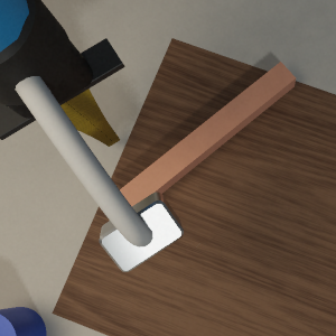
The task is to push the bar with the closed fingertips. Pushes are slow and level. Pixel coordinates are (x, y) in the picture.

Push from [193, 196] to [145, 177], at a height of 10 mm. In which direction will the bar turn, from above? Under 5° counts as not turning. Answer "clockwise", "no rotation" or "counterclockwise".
clockwise
